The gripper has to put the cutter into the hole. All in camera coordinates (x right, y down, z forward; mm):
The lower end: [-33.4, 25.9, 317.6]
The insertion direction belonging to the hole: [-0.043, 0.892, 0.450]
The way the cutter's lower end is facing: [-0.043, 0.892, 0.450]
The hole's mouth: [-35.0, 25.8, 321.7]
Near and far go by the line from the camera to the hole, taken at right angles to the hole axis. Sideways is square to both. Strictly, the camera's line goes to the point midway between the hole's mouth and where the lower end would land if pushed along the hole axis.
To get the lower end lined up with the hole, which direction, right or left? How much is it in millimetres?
Left, 1.2 mm
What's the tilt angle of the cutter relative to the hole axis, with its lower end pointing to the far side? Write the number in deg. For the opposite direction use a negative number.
0
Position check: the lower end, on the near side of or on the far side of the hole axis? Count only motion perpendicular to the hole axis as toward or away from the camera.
Near side
